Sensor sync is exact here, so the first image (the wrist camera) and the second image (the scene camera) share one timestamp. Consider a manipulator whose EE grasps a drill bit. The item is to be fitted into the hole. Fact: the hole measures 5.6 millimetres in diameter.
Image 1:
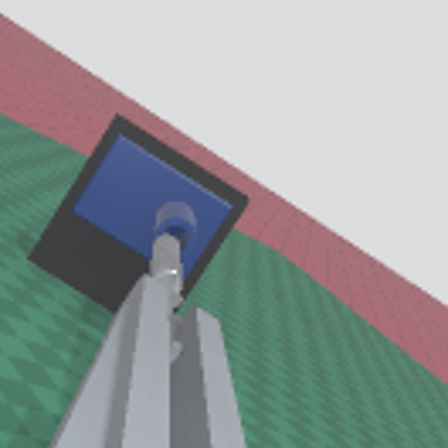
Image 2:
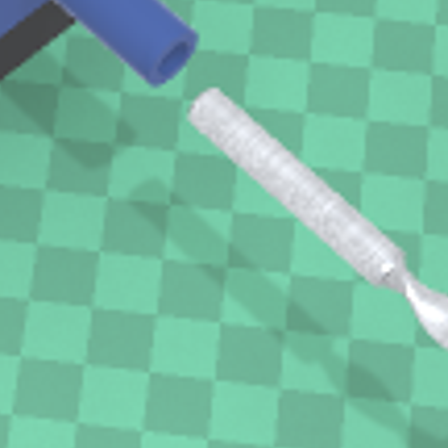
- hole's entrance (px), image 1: x=175, y=238
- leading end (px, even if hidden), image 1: x=166, y=247
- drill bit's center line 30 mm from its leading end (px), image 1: x=165, y=281
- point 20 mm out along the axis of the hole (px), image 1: x=176, y=258
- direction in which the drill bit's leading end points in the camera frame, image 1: [0.05, -0.19, 0.98]
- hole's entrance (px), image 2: x=173, y=58
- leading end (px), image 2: x=200, y=102
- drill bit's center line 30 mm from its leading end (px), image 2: x=374, y=256
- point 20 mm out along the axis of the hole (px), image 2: x=286, y=158
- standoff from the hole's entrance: 6.3 mm
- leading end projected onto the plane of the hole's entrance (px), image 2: x=165, y=71
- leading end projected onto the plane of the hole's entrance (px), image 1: x=166, y=241
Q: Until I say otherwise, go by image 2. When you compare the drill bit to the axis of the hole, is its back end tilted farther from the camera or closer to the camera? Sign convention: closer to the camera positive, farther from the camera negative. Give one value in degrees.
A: 0
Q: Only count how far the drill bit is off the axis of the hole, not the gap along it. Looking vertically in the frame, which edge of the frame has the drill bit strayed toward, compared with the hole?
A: The bottom edge
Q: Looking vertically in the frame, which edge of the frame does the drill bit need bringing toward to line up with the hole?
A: The top edge
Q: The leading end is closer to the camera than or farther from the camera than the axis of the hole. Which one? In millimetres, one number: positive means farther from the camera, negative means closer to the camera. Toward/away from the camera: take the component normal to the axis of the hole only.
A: 0.8
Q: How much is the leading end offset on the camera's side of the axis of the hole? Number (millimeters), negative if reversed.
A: -0.8
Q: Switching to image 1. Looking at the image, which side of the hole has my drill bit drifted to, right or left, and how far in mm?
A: Left, 1.9 mm
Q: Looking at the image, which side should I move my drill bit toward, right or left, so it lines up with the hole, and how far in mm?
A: Right, 1.9 mm
